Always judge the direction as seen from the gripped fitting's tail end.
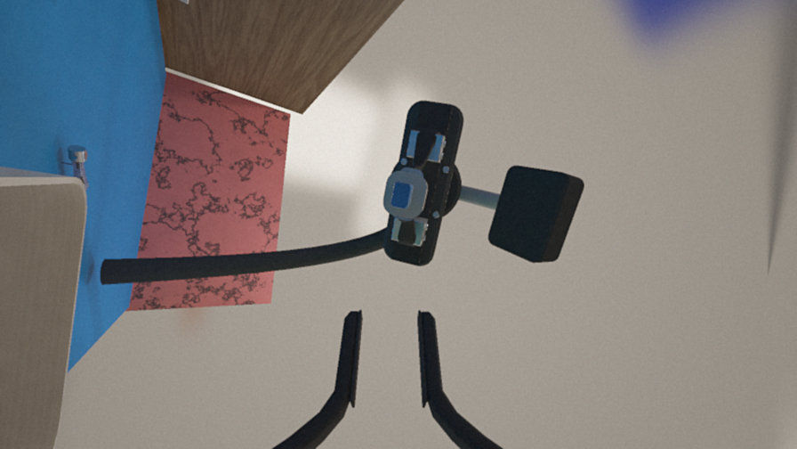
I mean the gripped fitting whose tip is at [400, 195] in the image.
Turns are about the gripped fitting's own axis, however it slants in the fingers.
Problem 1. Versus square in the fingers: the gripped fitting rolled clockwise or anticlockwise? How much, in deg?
anticlockwise, 0.1°
